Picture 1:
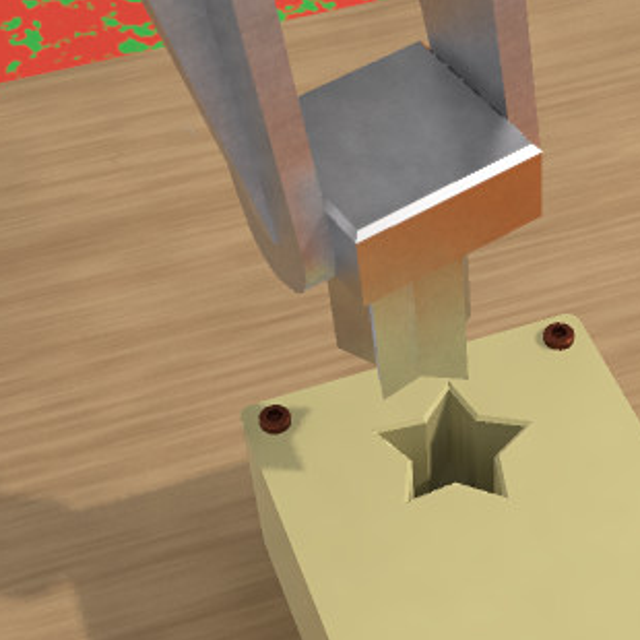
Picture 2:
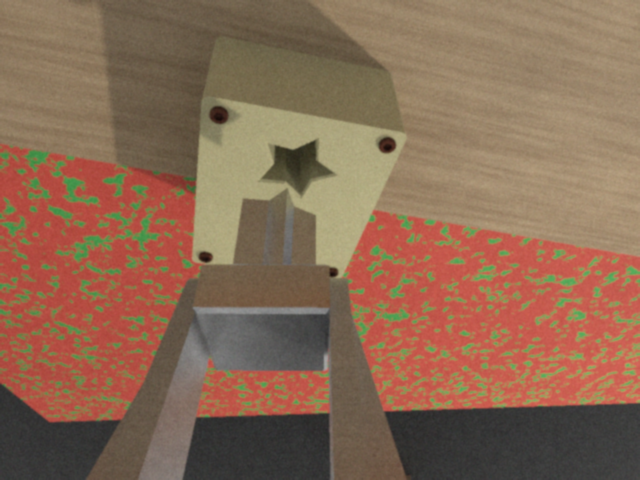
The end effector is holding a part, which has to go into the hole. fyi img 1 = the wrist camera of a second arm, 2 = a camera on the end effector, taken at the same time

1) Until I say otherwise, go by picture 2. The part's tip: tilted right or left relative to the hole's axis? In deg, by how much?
2° right
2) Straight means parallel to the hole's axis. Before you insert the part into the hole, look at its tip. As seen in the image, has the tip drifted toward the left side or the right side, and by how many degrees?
The right side, 2 degrees
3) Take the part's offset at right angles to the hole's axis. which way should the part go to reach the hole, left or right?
right
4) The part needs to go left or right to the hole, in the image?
Right
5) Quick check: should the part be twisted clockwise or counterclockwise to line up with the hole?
clockwise
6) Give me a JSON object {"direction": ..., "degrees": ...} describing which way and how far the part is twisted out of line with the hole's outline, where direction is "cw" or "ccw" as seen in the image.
{"direction": "ccw", "degrees": 13}
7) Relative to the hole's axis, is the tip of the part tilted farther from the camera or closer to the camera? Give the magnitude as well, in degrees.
0°
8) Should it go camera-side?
No.
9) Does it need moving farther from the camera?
Yes.
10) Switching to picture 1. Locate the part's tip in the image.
(410, 347)
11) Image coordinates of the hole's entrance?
(452, 445)
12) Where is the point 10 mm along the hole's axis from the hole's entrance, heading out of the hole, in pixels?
(451, 407)
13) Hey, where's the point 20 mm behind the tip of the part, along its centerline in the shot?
(401, 256)
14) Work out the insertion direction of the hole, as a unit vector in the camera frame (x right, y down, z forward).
[0.01, 0.57, 0.82]
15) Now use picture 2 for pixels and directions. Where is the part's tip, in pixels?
(277, 215)
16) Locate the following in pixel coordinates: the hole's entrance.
(295, 168)
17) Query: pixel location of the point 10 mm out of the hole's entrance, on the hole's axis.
(295, 188)
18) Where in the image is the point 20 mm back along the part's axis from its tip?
(272, 267)
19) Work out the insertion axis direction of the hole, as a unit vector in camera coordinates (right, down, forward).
[-0.03, -0.76, 0.65]
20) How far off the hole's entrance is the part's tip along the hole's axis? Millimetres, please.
25 mm
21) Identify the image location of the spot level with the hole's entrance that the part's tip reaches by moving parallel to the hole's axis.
(279, 160)
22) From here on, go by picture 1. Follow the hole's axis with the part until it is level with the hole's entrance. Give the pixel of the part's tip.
(415, 446)
